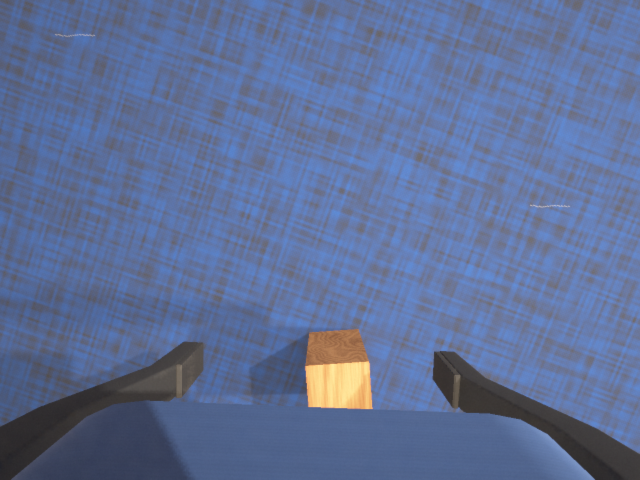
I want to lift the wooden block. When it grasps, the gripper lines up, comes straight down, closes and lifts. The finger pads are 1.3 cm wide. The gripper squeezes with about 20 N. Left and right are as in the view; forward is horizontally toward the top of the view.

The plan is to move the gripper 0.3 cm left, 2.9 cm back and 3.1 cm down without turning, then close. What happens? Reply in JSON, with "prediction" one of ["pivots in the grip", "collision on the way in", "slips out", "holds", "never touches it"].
{"prediction": "holds"}
